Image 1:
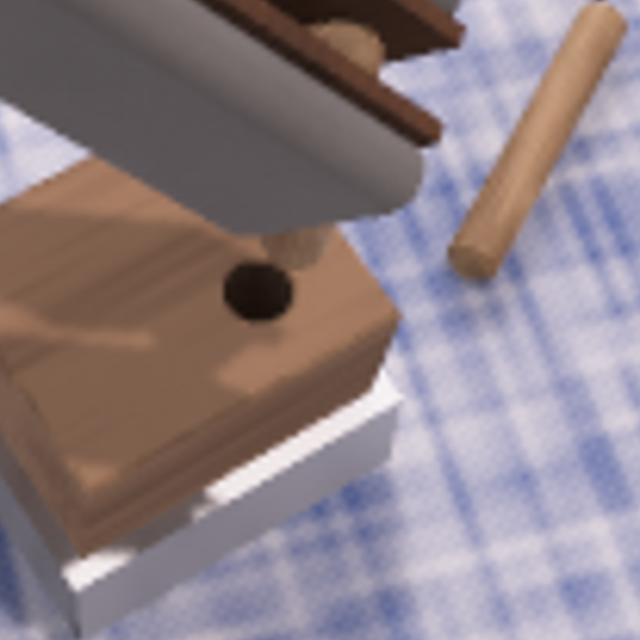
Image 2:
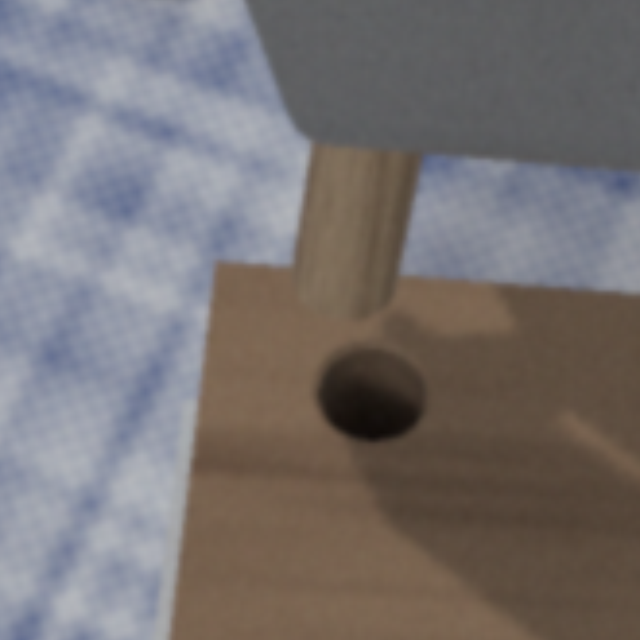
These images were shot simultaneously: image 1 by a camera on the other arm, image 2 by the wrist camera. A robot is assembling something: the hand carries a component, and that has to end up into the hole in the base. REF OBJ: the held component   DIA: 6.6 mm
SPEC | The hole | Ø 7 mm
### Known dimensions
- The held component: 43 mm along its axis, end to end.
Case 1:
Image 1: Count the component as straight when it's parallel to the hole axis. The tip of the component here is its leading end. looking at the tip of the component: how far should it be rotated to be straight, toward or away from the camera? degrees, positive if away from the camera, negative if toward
-5.4°

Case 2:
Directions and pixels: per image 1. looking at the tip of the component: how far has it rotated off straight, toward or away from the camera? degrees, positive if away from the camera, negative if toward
+5.4°

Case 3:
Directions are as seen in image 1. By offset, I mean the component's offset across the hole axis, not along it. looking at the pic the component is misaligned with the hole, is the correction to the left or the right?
to the left

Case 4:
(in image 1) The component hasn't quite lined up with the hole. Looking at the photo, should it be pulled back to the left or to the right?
It should be pulled back to the left.

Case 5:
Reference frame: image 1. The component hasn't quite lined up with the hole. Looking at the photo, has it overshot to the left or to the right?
It has overshot to the right.

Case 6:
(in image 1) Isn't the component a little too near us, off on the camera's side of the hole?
No
